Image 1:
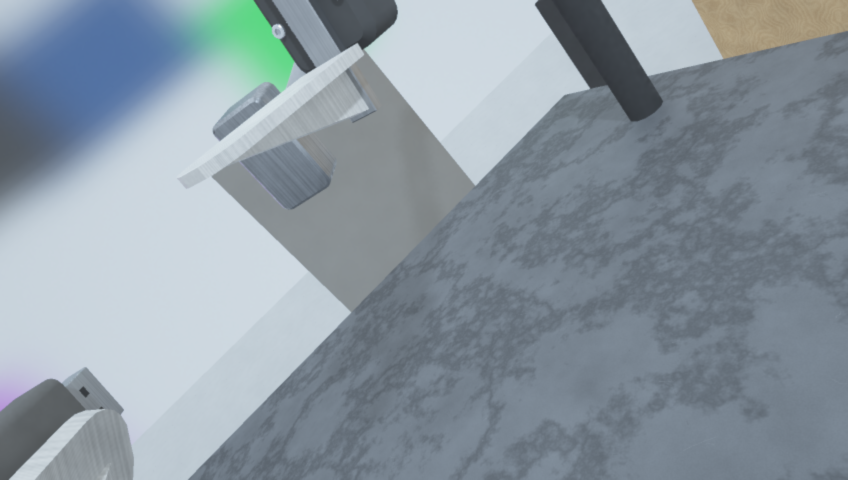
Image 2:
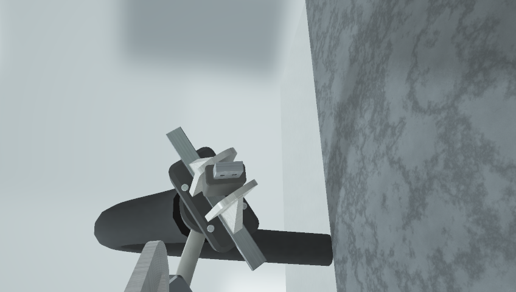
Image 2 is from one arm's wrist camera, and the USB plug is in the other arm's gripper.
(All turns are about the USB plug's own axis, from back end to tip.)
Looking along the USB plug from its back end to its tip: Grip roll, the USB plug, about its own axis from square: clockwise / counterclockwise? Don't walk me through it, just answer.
counterclockwise
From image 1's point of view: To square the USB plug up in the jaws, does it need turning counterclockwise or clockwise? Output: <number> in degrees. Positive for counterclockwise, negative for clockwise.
-29
